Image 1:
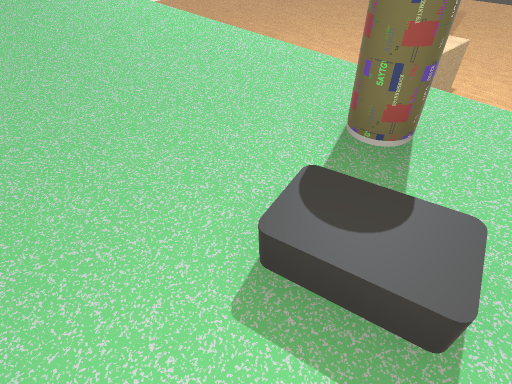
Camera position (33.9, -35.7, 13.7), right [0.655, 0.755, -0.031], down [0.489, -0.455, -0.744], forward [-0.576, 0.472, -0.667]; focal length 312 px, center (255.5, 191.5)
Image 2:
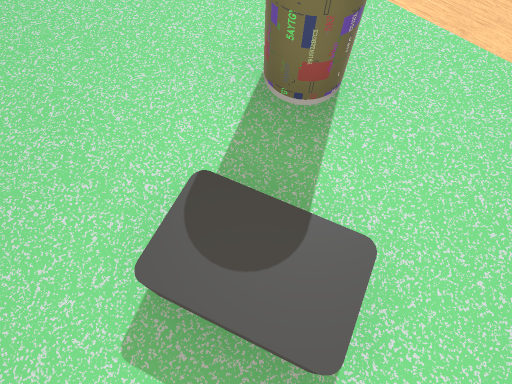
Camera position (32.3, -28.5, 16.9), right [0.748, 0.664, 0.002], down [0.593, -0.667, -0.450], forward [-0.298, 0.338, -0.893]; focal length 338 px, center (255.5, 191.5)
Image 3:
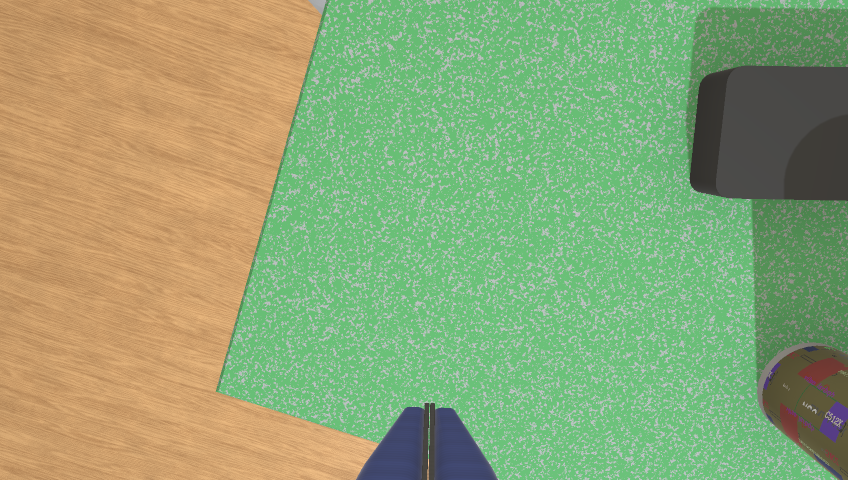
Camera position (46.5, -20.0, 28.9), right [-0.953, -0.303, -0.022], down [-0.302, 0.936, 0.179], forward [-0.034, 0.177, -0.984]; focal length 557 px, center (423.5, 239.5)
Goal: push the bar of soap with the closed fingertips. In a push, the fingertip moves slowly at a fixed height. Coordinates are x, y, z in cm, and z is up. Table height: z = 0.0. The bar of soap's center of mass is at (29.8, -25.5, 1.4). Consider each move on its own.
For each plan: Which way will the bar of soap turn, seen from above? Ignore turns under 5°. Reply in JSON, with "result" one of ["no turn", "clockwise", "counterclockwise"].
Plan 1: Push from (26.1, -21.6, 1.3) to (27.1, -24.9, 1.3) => {"result": "counterclockwise"}
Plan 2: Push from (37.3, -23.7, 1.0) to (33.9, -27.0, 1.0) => {"result": "clockwise"}
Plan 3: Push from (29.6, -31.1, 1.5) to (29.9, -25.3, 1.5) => {"result": "no turn"}
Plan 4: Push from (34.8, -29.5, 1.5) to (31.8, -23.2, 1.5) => {"result": "counterclockwise"}
